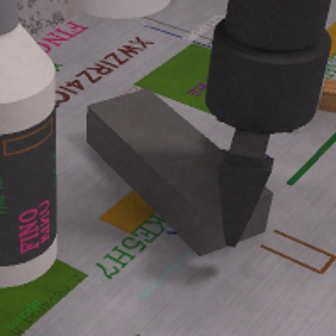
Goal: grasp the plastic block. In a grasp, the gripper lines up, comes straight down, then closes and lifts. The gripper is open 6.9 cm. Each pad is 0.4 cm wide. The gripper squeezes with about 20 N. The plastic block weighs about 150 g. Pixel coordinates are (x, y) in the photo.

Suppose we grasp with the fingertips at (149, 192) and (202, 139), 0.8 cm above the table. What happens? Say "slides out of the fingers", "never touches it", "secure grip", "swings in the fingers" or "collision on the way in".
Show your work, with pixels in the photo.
Way in: a finger hits the plastic block at (152, 167).
Answer: collision on the way in
